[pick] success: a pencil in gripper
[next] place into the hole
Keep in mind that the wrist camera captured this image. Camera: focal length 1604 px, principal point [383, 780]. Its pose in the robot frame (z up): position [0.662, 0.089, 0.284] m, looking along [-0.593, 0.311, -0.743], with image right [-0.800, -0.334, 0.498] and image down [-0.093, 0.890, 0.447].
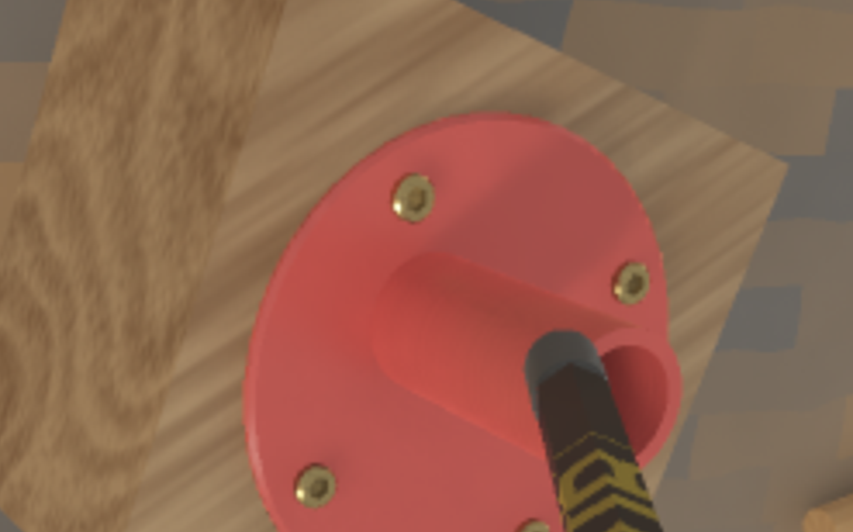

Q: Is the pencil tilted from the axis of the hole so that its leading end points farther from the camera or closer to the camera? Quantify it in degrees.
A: farther, 27 deg
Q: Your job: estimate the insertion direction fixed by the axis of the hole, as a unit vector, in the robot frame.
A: [0.00, 0.00, -1.00]
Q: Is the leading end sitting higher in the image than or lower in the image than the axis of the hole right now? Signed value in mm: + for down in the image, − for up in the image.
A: -1.9
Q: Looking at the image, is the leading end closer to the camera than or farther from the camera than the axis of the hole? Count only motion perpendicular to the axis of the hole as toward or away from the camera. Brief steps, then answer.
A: Leading end at [561, 364], hole at [618, 407]
Gap along the axis ≈ 2.8 mm
Pushed straight in, it lands at [547, 358]
Its miss has a component of 84.9 px closer to the camera
Scale that way ≈ 6.13 px/mm
Offset = 84.9 / 6.13 = 13.8 mm
Answer: closer
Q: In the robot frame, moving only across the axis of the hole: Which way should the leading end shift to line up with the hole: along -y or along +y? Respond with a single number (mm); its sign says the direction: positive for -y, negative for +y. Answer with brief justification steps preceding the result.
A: Move down in the image ≈ 1.9 mm, along [0.07, 1.00, 0.00]
Move farther from the camera ≈ 13.9 mm, along [-1.00, 0.07, 0.00]
y: 1.9 × 1.0 + 13.9 × 0.07 = 2.9 mm
Answer: -2.9
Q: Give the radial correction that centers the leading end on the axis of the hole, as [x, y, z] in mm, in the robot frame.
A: [-13.7, 2.9, 0.0]
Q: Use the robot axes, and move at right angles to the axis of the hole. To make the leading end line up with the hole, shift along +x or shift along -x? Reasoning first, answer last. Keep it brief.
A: Move down in the image ≈ 1.9 mm, along [0.07, 1.00, 0.00]
Move farther from the camera ≈ 13.9 mm, along [-1.00, 0.07, 0.00]
x: 1.9 × 0.07 + 13.9 × -1.0 = -13.8 mm
Answer: -x
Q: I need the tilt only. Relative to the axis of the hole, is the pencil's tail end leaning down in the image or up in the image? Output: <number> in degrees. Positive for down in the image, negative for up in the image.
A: 14
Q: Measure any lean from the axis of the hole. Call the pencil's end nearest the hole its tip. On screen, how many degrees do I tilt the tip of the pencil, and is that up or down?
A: 14°, down
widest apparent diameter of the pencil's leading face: 60 px
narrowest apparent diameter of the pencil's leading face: 56 px
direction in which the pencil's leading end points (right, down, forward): [0.00, -0.53, 0.85]
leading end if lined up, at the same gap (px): [632, 413]
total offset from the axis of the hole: 14.0 mm
